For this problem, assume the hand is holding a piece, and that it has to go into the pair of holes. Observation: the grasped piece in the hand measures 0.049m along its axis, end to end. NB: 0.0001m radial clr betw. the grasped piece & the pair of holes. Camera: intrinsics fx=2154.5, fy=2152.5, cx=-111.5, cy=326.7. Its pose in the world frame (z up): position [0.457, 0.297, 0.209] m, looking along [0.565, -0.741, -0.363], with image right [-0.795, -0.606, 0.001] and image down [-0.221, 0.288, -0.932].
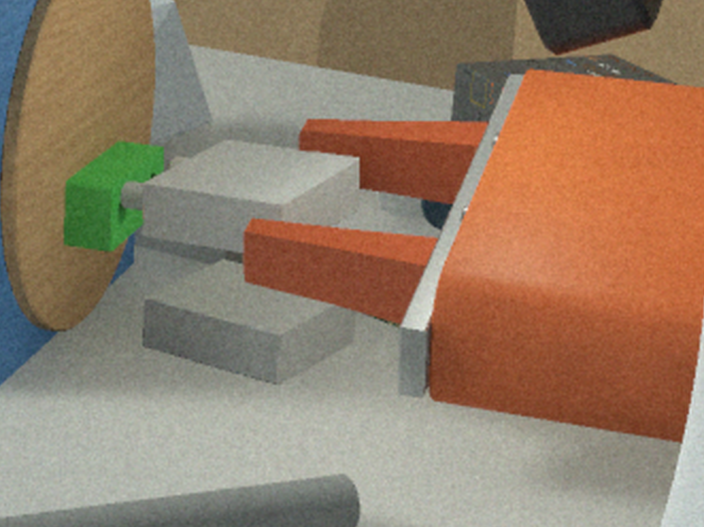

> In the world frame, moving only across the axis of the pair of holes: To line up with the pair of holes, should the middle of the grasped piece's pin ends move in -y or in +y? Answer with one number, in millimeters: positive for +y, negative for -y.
-1
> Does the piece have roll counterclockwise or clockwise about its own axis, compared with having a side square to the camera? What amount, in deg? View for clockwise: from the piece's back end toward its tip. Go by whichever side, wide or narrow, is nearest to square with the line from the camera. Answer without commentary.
Counterclockwise, 20.8°
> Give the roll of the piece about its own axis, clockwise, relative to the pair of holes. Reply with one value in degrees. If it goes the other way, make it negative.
-2.3
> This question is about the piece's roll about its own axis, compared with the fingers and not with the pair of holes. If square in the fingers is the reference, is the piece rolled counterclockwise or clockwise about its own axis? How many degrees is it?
Clockwise, 13.2°
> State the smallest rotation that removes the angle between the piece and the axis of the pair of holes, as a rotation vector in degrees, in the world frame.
[1, -3, 13]
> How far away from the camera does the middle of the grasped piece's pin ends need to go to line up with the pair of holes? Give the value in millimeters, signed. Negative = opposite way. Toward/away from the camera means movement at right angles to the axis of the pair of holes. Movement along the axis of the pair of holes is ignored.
2
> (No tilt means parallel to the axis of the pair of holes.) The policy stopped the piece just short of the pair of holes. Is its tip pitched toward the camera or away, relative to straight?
Its tip is pitched away from the camera.
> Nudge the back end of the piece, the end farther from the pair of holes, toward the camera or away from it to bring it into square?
Away from it
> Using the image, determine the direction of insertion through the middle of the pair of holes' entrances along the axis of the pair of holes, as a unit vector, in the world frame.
[0.98, 0.21, 0.00]
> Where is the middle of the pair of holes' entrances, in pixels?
(137, 198)
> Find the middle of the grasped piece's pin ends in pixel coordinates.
(150, 181)
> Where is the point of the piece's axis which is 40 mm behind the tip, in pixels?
(288, 202)
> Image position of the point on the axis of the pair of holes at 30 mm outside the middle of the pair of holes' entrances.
(249, 213)
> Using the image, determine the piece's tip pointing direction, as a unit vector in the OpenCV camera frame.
[-0.78, -0.17, 0.60]
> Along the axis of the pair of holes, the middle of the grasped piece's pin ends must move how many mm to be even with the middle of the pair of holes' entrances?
3 mm
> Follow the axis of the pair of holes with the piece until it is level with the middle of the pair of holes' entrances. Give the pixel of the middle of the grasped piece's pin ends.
(137, 179)
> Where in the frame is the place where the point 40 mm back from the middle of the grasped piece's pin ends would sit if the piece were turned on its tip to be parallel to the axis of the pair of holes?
(302, 202)
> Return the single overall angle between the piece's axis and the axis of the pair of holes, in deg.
13.5°
